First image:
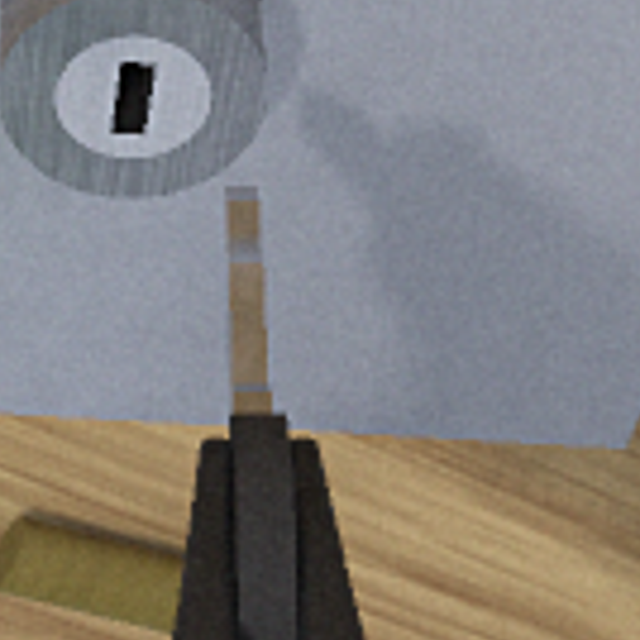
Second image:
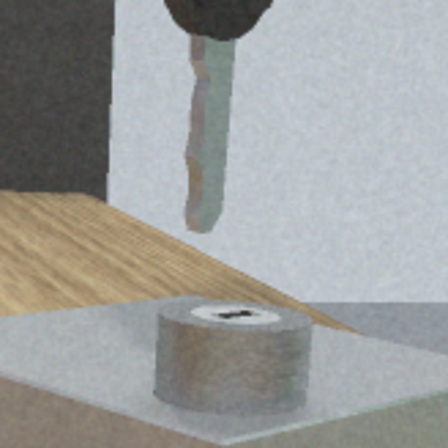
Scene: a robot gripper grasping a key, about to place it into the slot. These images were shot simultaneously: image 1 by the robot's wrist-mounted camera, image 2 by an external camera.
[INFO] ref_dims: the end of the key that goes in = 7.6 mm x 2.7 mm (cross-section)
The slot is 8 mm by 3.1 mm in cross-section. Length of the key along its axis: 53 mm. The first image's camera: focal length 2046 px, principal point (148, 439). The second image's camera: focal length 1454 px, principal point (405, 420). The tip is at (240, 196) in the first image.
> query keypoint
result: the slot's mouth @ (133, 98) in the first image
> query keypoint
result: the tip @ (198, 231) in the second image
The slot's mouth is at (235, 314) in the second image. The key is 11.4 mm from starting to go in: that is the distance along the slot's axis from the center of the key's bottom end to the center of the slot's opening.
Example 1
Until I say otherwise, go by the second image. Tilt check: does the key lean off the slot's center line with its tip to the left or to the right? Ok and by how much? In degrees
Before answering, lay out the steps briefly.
Tip at (198, 231)
30 mm back along its center line: (214, 30)
If it were straight, that would be at (210, 29)
The difference has a component of 4.0 px to the right
At about 6.8 px/mm, that's 4.0 / 6.8 = 0.6 mm
Its back end leans asin(0.6 / 30) = 1° that way, so its tip points to the left
So: 1° left
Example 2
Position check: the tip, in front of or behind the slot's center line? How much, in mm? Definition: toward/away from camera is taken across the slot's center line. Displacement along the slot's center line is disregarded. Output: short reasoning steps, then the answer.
The second image: tip at (198, 231), slot at (235, 314)
The first image: tip at (240, 196), slot at (133, 98)
Let g be the gap along the axis, d the offset away from the second image's camera, and s the offset to the right in the second image
s ≈ -6.3 mm
In the second image it looks 12.3 mm out along the axis: 0.98 g + 0.19 d = 12.3
In the first image it looks 8.7 mm across the axis (right is positive): 0.56 d - 0.83 s = 8.7
Solving: g = 11.3 mm, d = 6.2 mm
So: 6.2 mm behind
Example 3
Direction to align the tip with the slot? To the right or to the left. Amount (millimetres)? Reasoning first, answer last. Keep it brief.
Tip at (198, 231), slot at (235, 314)
Gap along the axis ≈ 11.4 mm
Pushed straight in, it lands at (194, 304)
Its miss has a component of 41.5 px to the left
Scale that way ≈ 6.54 px/mm
Offset = 41.5 / 6.54 = 6.3 mm
So: 6.3 mm right
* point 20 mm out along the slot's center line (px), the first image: (140, 261)
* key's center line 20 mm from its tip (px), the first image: (248, 371)
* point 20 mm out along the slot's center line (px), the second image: (244, 182)
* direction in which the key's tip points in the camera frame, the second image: [-0.11, 0.96, 0.27]
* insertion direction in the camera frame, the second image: [-0.09, 0.96, 0.25]
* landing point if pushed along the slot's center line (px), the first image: (232, 107)
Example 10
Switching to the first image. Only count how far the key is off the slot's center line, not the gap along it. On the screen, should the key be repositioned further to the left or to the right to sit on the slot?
It should be repositioned further to the left.
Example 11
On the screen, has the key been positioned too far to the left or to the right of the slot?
It has been positioned too far to the right.
